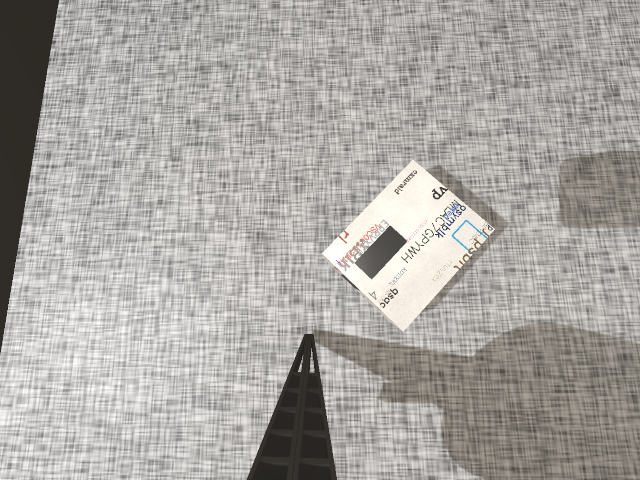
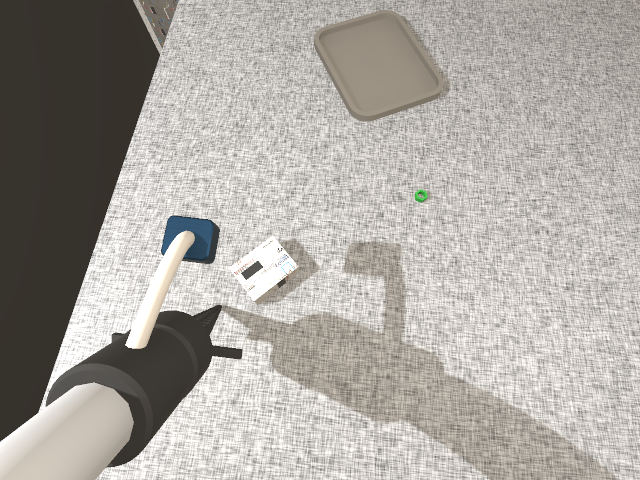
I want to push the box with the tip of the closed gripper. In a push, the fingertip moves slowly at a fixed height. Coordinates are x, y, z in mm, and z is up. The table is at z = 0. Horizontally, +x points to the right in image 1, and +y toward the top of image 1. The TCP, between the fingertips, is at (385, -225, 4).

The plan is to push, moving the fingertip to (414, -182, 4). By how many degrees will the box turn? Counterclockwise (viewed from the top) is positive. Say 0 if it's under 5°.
-7

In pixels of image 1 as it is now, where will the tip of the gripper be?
(356, 264)

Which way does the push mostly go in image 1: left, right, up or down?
up

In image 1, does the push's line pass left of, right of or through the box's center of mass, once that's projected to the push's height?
Left of it
